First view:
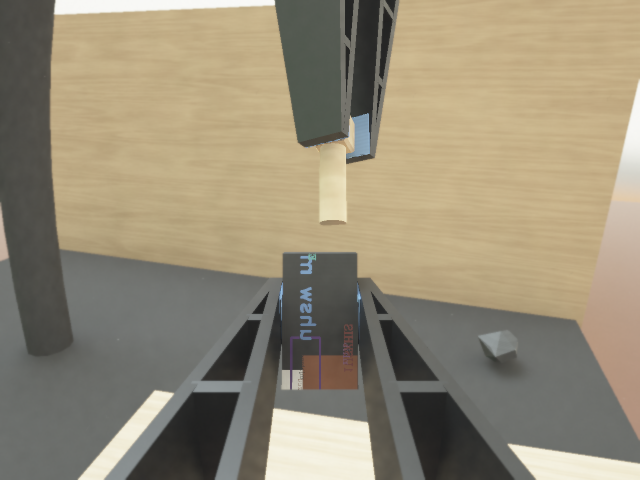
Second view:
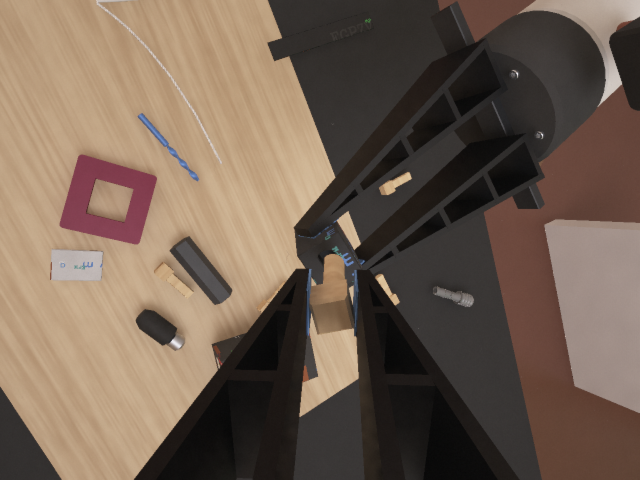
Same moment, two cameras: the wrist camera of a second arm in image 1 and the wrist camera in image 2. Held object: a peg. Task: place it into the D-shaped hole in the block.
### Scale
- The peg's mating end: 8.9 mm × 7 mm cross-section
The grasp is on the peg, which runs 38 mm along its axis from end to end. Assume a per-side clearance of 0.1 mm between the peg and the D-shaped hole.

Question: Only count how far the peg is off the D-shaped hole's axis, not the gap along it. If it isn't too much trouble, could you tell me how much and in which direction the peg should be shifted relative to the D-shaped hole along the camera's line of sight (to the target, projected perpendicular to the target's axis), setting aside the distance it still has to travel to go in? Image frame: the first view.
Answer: 2.0 mm away from the camera
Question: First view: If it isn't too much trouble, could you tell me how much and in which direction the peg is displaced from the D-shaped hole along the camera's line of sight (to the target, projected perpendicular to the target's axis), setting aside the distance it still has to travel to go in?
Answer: 2.0 mm toward the camera
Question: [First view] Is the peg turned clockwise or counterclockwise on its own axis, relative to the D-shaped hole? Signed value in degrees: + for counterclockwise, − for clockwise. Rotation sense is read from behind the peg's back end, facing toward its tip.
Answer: -17.6
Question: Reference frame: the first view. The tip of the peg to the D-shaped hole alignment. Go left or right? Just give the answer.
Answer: left
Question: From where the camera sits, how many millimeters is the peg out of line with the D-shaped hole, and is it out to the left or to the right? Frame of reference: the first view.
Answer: 1.4 mm, to the right
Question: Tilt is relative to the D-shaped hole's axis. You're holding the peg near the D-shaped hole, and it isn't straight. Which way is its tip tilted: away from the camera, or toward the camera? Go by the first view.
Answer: toward
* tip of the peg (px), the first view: x=332, y=223
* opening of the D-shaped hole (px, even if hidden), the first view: x=328, y=253
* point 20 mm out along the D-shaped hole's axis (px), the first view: x=328, y=193
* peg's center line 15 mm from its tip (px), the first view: x=332, y=179
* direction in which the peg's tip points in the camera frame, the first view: [-0.01, 0.98, -0.20]
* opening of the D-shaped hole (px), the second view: x=327, y=260
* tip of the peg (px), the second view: x=333, y=264
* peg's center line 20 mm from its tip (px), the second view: x=332, y=288
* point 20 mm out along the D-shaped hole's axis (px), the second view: x=333, y=280
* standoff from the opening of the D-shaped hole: 9.7 mm
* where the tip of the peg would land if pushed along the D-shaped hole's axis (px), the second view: x=330, y=255
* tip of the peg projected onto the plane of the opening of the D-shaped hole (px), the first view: x=332, y=252
